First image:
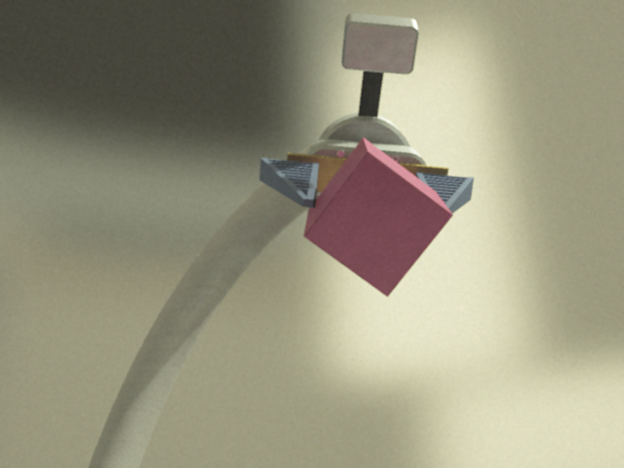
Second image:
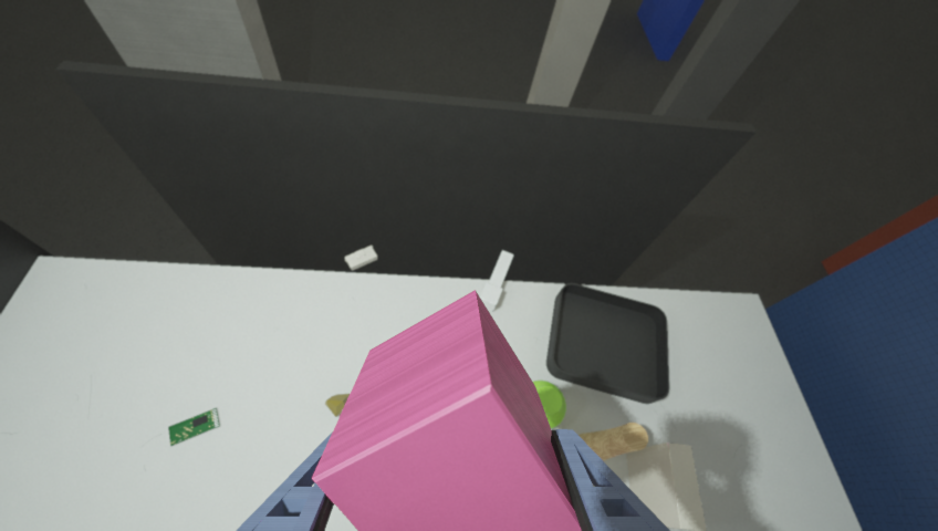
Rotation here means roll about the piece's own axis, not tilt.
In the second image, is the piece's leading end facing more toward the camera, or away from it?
Away
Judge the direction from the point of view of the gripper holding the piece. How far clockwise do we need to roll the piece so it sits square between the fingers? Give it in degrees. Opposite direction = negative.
31
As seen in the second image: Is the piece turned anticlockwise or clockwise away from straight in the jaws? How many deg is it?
Anticlockwise, 31 degrees
